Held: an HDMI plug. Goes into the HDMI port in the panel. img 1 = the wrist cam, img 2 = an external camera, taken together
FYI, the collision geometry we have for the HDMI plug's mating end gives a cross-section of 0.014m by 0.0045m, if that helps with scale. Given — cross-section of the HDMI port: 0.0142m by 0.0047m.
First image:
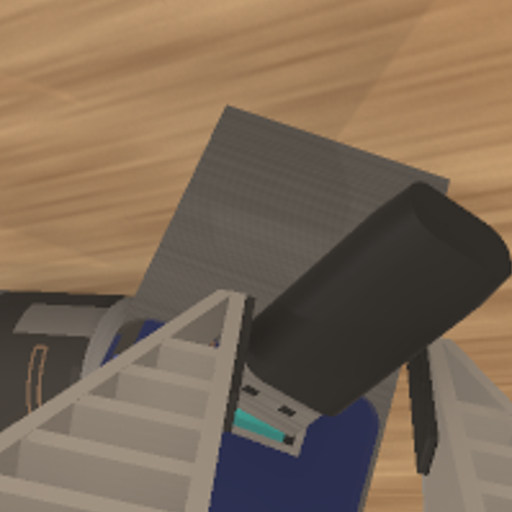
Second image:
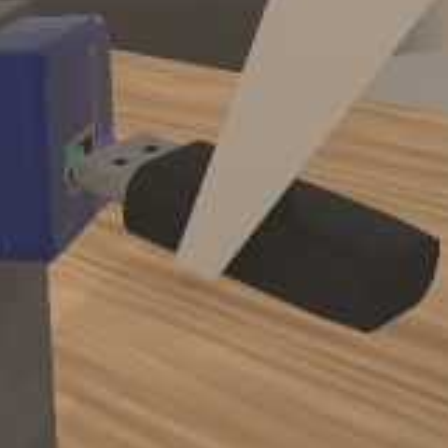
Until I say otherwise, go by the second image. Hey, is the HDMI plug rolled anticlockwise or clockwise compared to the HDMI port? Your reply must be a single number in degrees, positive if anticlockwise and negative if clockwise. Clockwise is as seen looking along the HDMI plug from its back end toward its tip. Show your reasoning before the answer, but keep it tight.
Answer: Across its tip, its midline runs from (104,176) to (108,144)
Matched to the HDMI port, that would run from (102,177) to (110,143)
So it's rolled about 9° anticlockwise
=> 9
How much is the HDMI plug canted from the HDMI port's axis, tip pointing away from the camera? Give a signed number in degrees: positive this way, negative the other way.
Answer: 23
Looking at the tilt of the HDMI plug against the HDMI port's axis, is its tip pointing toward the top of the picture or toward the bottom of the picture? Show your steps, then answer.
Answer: Tip at (106,160)
30 mm back along its center line: (309,246)
If it were straight, that would be at (352,157)
The difference has a component of 86.1 px toward the bottom of the picture
At about 8.47 px/mm, that's 86.1 / 8.47 = 10.2 mm
Its back end leans asin(10.2 / 30) = 20° that way, so its tip points toward the top of the picture
=> up
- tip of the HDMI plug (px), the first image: (251,403)
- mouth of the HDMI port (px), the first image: (249,414)
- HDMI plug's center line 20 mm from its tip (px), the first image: (343,327)
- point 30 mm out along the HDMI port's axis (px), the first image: (281,298)
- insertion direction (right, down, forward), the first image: [-0.13, 0.65, 0.74]
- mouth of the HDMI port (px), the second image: (80,161)
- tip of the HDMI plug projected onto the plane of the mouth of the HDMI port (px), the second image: (80,160)
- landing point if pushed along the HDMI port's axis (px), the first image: (248,414)
